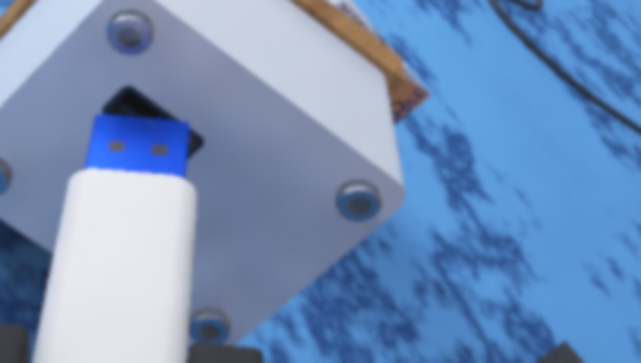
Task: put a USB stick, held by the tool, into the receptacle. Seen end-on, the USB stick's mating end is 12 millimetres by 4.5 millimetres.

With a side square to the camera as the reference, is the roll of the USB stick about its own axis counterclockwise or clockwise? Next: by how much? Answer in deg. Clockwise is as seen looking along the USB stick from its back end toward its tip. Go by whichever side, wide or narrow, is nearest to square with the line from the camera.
counterclockwise, 4°

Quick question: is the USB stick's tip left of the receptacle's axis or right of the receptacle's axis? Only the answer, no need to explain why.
left

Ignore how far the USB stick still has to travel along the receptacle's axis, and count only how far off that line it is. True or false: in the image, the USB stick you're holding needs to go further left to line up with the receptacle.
False

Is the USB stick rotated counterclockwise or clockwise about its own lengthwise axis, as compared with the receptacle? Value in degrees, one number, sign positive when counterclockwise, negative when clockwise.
37

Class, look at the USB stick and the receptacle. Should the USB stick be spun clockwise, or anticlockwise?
clockwise

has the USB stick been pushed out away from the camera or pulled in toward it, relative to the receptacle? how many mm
pulled in toward the camera, 4.1 mm

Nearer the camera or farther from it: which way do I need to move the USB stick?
Farther from it.

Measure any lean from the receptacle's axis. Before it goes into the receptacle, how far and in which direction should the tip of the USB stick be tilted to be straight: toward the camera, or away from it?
4° away from the camera

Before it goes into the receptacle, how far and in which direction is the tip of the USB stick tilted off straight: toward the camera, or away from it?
4° toward the camera
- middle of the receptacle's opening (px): (153, 126)
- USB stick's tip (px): (141, 130)
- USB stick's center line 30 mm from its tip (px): (115, 328)
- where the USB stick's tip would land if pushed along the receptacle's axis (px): (146, 99)
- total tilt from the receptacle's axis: 4°
